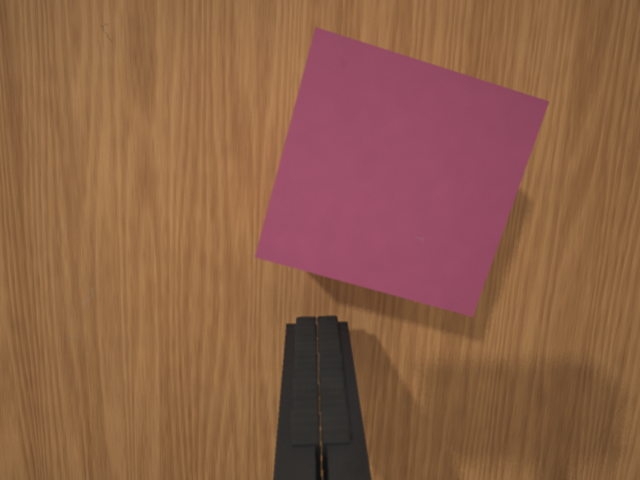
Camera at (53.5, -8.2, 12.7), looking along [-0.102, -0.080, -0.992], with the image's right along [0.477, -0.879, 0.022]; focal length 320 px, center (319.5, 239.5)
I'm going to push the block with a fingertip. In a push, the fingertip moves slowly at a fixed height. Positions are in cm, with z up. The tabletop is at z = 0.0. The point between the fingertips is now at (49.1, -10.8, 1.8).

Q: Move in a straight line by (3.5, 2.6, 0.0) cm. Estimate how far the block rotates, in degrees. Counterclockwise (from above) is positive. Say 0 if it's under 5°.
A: -26

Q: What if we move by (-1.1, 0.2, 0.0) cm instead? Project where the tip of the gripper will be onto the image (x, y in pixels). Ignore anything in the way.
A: (298, 367)

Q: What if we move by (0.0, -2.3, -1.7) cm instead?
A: (366, 350)

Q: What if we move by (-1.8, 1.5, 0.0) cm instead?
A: (257, 366)

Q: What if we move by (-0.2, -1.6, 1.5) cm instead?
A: (360, 393)

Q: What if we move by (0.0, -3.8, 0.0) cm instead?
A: (407, 389)

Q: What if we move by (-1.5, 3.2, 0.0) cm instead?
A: (219, 338)
